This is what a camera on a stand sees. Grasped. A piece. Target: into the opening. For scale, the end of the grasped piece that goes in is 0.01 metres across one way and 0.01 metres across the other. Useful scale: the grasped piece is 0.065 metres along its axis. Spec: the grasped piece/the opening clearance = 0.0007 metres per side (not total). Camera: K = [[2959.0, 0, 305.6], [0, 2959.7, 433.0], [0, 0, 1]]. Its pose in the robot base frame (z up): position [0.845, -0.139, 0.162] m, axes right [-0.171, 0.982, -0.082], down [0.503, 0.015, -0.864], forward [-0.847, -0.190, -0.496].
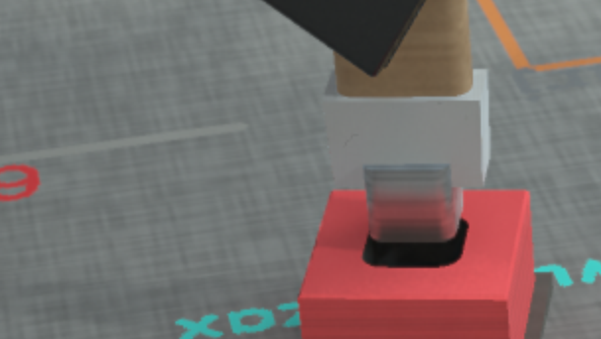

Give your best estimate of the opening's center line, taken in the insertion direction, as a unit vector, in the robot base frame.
[-0.08, 0.00, -1.00]
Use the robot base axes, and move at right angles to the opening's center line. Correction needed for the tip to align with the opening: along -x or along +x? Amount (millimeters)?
2 mm +x
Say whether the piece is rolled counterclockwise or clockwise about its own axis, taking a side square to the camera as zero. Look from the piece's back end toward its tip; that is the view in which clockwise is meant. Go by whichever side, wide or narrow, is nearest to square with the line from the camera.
clockwise
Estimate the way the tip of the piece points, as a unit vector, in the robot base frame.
[-0.08, 0.00, -1.00]
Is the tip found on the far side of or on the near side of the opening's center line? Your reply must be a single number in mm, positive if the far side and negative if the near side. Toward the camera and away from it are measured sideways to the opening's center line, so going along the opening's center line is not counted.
2
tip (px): (416,221)
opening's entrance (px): (415,241)
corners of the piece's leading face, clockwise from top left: (381,199), (463,199), (453,242), (369,242)
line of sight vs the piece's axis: 59.5°
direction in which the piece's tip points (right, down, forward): [0.10, 0.82, 0.56]
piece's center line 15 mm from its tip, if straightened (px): (406,104)
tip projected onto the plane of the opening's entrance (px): (417,230)
